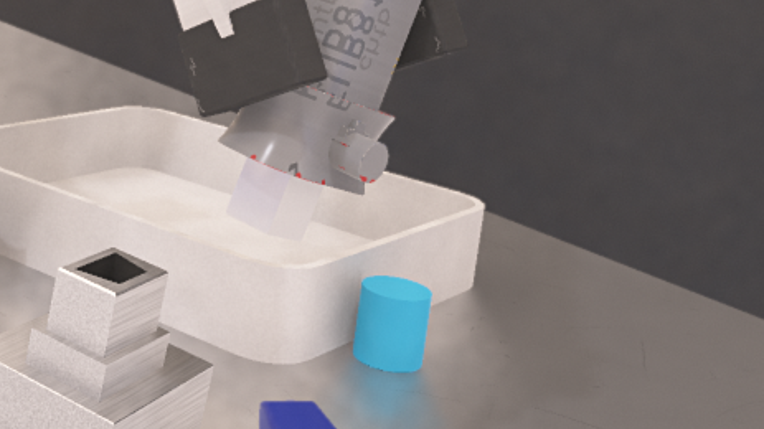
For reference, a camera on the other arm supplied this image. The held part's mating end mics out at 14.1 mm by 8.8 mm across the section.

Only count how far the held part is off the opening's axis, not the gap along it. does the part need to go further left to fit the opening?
yes

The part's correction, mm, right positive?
-25.8 mm

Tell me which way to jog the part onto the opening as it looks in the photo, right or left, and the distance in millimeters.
Left, 25.8 millimeters

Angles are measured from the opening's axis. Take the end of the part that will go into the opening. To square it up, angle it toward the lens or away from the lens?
Away from the lens

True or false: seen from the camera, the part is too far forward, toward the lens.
True

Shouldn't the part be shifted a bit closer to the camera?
No

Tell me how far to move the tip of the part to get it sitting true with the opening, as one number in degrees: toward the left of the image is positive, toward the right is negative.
-9°
